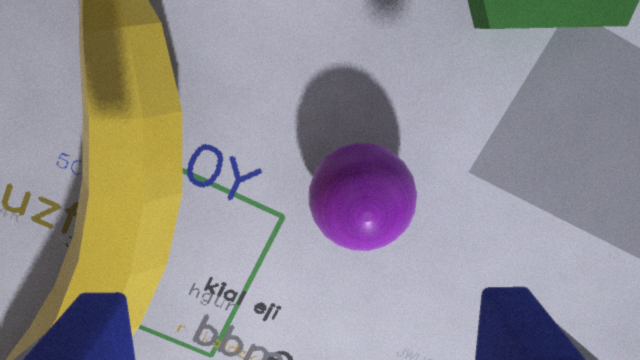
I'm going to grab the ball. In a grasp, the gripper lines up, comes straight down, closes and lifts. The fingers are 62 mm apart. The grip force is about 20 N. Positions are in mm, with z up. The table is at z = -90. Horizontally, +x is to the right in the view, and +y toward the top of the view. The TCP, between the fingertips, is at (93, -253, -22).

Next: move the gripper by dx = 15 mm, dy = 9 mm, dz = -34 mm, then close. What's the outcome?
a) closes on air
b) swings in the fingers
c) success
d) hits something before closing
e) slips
a
